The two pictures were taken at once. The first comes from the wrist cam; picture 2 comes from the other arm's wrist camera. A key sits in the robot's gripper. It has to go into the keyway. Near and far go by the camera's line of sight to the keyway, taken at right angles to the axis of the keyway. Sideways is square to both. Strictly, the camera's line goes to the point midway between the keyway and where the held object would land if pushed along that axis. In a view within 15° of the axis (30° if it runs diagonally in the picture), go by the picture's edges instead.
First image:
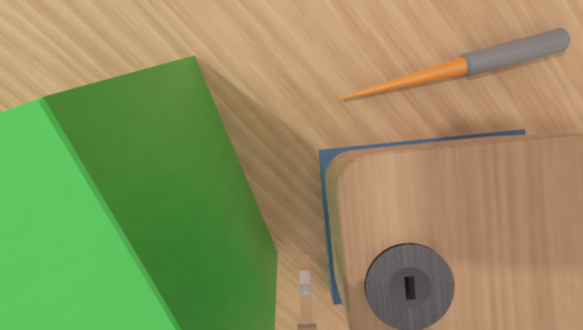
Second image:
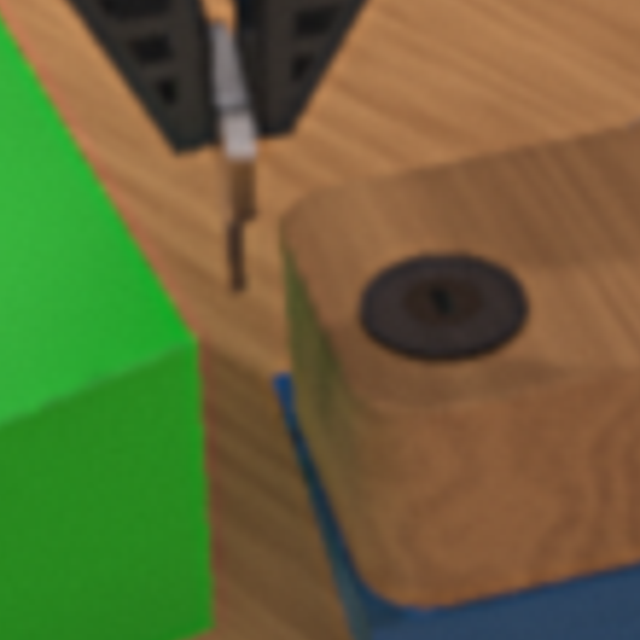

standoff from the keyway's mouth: 1.8 mm
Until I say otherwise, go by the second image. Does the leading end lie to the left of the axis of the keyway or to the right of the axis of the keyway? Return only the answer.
left
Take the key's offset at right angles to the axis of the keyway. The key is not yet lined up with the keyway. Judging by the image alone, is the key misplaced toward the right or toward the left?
Toward the left
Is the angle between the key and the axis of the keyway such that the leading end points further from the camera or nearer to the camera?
further
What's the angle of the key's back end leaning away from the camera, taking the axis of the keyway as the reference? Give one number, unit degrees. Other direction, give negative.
-21
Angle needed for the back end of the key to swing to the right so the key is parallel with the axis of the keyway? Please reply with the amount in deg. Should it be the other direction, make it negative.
-3
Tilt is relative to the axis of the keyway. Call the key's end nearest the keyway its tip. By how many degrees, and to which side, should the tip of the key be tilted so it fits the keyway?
3° to the right
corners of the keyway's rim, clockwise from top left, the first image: x=404, y=276, x=413, y=276, x=415, y=299, x=406, y=300
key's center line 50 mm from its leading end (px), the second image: x=225, y=96
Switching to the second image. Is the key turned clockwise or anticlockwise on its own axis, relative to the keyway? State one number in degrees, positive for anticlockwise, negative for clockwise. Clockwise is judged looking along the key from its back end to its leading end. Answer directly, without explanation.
-3
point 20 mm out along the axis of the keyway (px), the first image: x=435, y=320
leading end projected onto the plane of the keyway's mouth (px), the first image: x=303, y=254
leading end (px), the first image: x=304, y=256
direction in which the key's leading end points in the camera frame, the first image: [0.01, -0.41, 0.91]
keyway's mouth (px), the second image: x=442, y=301
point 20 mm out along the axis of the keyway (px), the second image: x=440, y=199
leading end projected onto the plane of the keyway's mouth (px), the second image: x=235, y=293
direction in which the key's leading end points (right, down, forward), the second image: [0.06, 0.53, 0.84]
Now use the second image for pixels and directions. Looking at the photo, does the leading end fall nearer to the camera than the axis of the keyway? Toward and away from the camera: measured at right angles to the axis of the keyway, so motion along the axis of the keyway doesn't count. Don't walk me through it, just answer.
no
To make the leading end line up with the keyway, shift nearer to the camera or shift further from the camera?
nearer
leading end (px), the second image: x=234, y=284
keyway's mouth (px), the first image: x=410, y=288
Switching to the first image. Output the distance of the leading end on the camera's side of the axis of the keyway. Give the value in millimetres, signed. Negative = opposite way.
+23.1
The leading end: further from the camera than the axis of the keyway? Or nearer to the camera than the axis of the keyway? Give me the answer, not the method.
nearer
